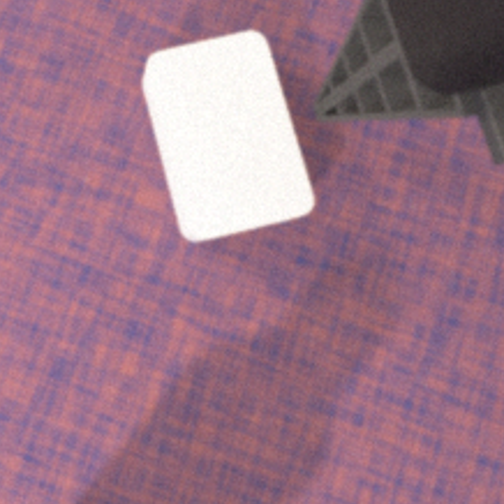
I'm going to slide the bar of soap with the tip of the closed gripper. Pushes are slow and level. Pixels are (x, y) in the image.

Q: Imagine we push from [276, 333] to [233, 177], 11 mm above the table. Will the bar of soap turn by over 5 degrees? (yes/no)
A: no
